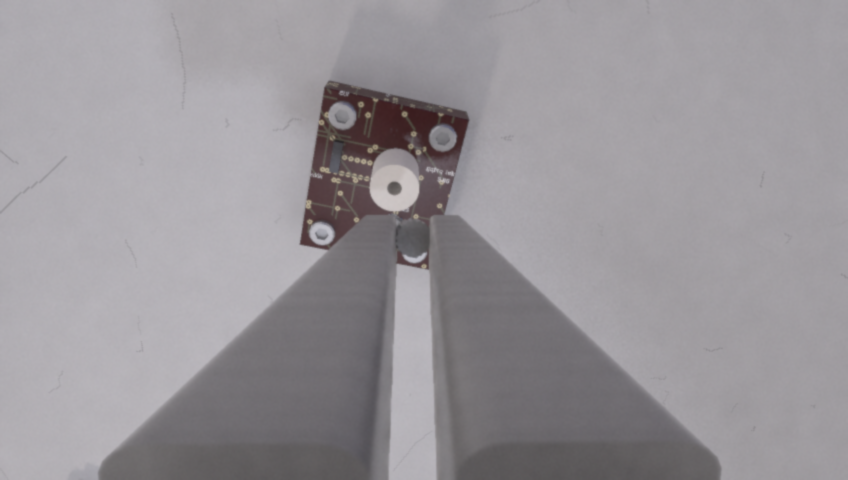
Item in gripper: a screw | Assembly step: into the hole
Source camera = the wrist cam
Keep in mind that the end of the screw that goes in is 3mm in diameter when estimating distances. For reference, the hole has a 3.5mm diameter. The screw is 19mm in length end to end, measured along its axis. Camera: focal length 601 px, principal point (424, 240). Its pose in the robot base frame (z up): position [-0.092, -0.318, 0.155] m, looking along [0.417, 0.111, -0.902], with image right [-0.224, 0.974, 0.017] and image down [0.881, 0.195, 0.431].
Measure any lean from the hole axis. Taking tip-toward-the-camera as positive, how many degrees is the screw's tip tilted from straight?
-13.8 degrees
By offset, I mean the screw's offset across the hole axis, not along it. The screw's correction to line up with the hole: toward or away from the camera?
Toward
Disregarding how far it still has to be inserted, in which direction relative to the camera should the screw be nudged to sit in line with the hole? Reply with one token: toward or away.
toward
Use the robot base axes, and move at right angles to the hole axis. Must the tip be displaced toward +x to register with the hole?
no
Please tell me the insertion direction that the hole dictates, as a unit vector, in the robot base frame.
[0.00, 0.00, -1.00]
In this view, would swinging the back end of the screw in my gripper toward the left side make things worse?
No
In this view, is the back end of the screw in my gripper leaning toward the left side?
No
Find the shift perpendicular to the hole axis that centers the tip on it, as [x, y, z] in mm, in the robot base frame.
[-2.3, -0.3, 0.0]
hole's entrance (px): (394, 188)
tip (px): (391, 220)
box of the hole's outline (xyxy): [387, 181, 401, 195]
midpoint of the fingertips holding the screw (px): (412, 239)
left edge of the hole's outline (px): (387, 187)
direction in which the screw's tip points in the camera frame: [-0.27, -0.22, 0.94]
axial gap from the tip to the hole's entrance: 13 mm
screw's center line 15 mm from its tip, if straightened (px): (389, 251)
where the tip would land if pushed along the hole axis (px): (393, 197)
